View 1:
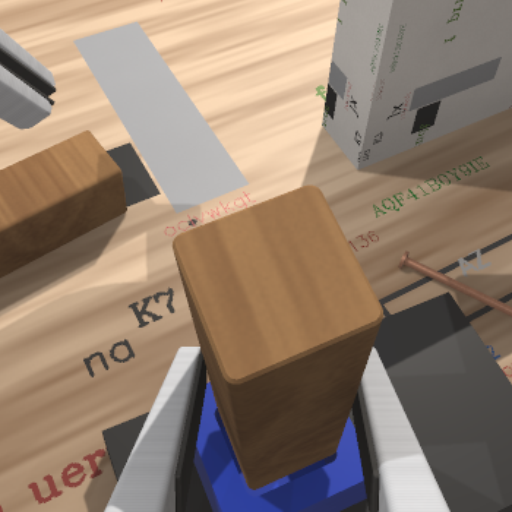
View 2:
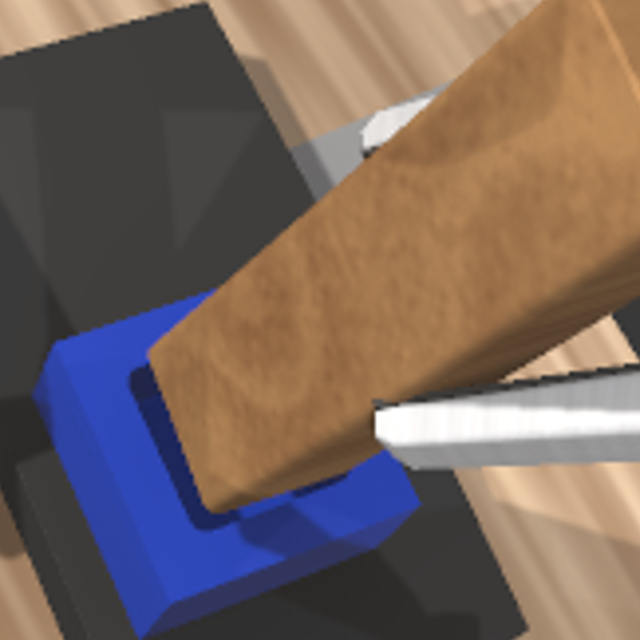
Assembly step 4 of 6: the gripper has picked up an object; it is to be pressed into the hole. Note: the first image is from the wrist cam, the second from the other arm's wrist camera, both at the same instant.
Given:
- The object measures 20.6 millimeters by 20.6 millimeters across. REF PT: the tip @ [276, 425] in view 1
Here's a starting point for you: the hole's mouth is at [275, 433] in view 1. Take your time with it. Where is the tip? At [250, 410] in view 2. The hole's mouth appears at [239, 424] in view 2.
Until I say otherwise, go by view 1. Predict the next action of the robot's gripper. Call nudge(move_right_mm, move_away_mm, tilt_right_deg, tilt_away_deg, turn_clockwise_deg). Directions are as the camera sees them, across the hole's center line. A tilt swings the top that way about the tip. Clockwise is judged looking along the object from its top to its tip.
nudge(0.0, 0.0, 2, 11, -1)
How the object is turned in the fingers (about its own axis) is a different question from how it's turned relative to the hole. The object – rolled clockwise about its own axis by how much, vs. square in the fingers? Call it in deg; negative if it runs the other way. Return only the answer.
-23
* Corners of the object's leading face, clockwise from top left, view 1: [216, 400], [299, 365], [337, 450], [251, 490]
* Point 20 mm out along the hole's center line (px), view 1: [280, 394]
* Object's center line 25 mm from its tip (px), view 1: [276, 396]
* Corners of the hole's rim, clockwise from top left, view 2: [122, 372], [279, 318], [355, 475], [196, 536]
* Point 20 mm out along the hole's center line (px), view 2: [289, 354]
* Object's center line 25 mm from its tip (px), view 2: [356, 334]
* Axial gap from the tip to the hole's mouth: 4 mm
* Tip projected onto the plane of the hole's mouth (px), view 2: [239, 424]
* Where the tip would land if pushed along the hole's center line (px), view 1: [275, 433]
